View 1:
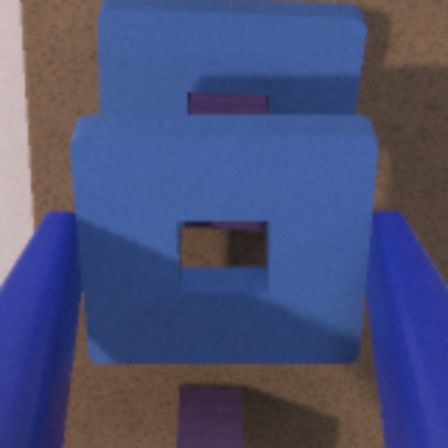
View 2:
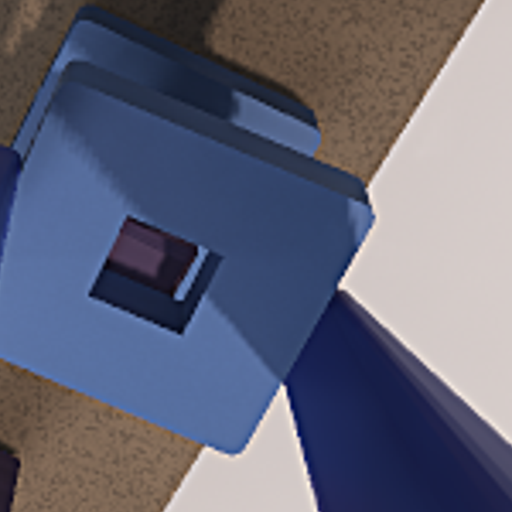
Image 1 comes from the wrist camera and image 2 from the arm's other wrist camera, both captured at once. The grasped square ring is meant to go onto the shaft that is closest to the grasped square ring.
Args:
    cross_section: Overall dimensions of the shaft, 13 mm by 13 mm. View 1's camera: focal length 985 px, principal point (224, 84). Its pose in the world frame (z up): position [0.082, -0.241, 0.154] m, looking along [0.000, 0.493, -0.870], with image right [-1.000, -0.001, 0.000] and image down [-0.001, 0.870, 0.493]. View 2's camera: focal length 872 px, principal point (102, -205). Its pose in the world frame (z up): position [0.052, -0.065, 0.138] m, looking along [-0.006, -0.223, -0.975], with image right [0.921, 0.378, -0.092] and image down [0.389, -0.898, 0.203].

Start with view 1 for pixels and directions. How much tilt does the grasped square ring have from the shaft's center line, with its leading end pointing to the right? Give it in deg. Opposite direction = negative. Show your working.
Leading end at (223, 233)
10 mm back along its center line: (223, 275)
If it were straight, that would be at (223, 276)
The difference has a component of 0.0 px to the right
At about 6.82 px/mm, that's 0.0 / 6.82 = 0.0 mm
Its tail end leans asin(0.0 / 10) = 0° that way
Answer: 0
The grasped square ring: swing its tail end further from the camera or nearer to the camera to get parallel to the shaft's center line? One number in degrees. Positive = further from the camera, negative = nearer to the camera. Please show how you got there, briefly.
If it were straight, the grasped square ring would be seen about 38° from end-on
It's seen about 38° from end-on
Its tail end leans 38 - 38 = 0°
Answer: 0
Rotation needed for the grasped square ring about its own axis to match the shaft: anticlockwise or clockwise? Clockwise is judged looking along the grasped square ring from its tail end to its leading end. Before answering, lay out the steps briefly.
Across its leading end, its midline runs from (84, 233) to (363, 233)
Matched to the shaft, that would run from (84, 228) to (362, 238)
So it's rolled about 3° anticlockwise
Answer: clockwise
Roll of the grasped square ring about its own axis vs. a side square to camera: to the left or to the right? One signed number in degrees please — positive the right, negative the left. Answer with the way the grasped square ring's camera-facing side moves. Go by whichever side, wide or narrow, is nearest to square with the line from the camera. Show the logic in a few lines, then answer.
Across its leading end, its midline runs from (84, 233) to (363, 233)
Square to the camera, that would run from (84, 233) to (363, 233)
So it's rolled about 0°
Answer: 0
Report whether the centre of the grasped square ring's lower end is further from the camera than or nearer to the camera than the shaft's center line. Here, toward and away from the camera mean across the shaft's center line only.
further
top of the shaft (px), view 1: (226, 200)
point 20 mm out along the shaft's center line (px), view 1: (227, 288)
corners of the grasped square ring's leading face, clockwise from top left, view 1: (74, 113), (373, 113), (354, 337), (93, 337)
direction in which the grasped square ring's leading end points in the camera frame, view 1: [0.00, -0.49, 0.87]
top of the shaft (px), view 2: (136, 275)
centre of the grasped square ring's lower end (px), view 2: (156, 244)
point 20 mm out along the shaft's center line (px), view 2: (127, 401)
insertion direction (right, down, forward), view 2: [0.09, -0.20, 0.97]
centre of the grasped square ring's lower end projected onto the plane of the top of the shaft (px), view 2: (156, 242)
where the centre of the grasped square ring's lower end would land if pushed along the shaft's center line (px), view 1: (224, 232)
